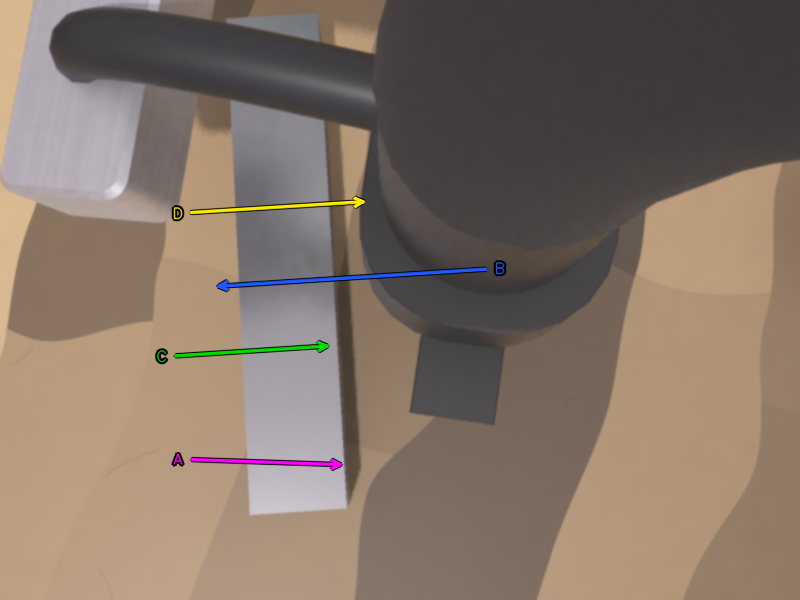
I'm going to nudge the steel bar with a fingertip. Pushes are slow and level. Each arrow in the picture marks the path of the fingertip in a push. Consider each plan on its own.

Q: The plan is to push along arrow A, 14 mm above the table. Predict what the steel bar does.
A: It slides, and turns counterclockwise by about 25° (seen from above).

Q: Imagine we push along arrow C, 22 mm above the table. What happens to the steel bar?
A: It slides, and turns counterclockwise by about 25° (seen from above).
